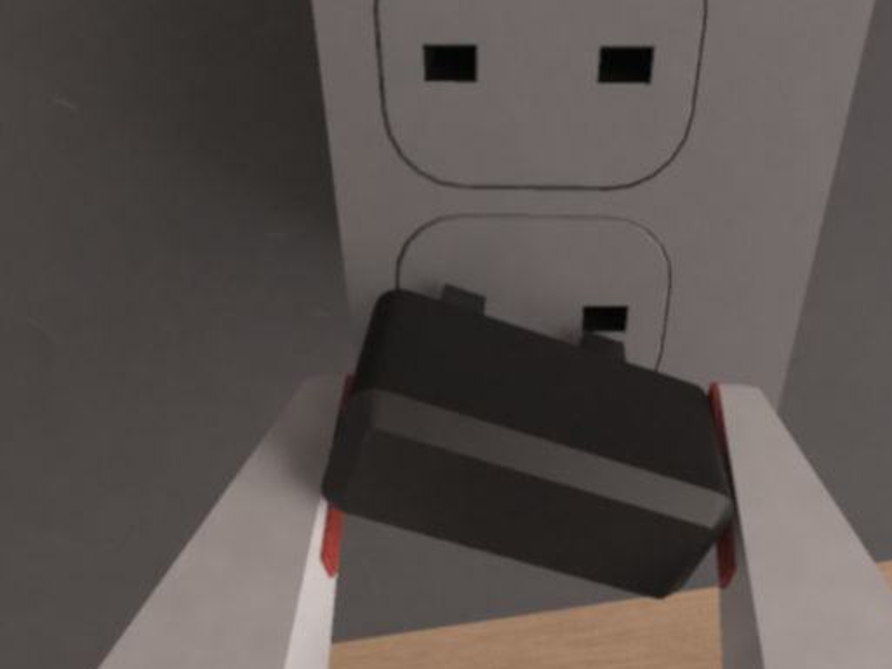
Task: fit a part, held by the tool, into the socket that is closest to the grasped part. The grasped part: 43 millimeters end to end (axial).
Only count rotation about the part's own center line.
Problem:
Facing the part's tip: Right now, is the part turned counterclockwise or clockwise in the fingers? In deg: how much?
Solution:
Counterclockwise, 19.5°
